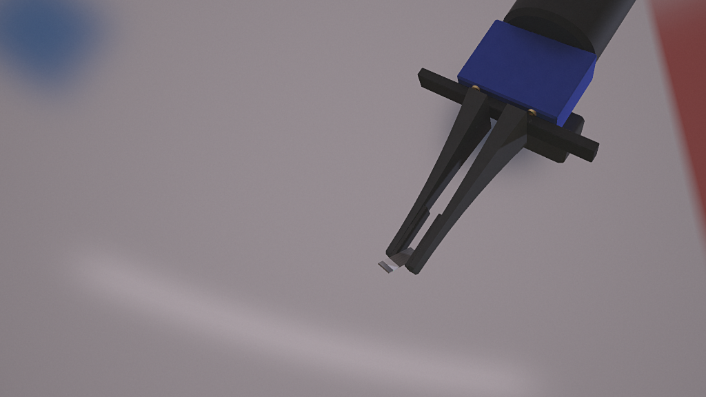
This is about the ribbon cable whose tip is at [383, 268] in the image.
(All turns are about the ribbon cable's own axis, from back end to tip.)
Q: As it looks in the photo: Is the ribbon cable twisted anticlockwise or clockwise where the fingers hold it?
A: clockwise
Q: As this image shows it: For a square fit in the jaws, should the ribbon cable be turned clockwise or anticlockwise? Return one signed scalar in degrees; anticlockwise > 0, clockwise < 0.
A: +8.9
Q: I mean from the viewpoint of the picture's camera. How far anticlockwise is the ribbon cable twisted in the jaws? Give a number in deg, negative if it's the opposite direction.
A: -8.9
